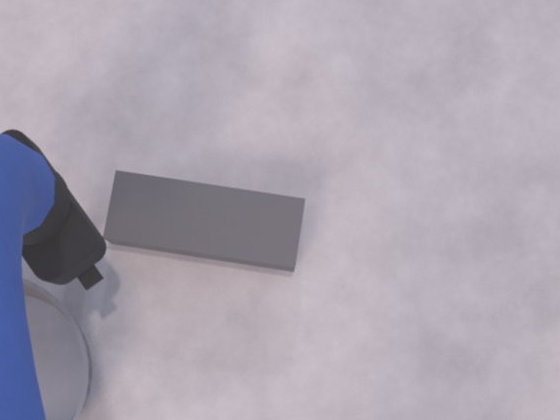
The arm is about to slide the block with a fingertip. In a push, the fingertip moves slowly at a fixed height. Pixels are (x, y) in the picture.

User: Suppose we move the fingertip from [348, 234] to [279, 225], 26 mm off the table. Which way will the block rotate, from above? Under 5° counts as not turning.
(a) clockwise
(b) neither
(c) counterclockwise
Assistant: b
